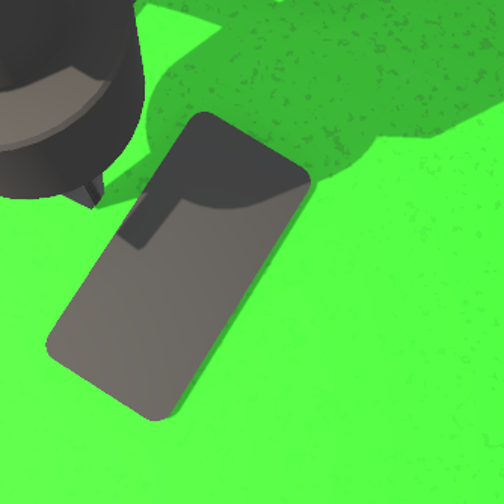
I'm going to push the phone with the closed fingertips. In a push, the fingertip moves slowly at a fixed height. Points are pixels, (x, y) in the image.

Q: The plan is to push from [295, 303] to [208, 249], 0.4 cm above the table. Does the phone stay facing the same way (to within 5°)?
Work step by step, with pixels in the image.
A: In the image, it goes mostly left.
The center of mass is at [180, 262].
The push's line passes above the center of mass.
Pushing left, above the center of mass, turns it counterclockwise.
Answer: No.
